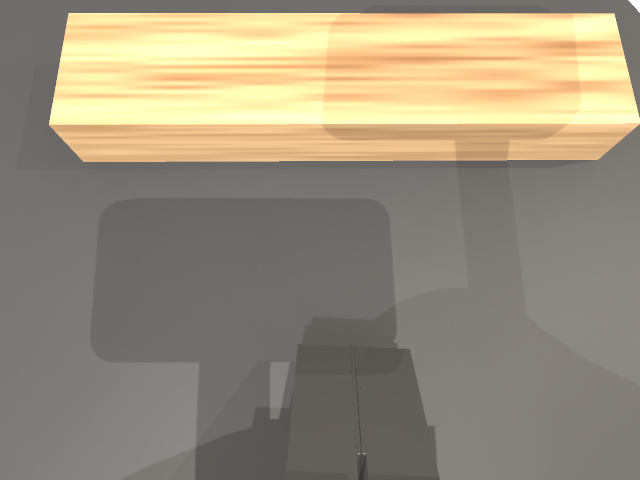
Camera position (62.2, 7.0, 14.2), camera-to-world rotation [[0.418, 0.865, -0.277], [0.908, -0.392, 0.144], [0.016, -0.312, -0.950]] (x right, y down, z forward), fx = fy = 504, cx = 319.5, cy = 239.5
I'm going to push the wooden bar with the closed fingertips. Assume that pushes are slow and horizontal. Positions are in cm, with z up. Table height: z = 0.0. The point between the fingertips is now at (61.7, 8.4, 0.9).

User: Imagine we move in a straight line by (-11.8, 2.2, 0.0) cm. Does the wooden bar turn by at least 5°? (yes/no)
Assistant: yes
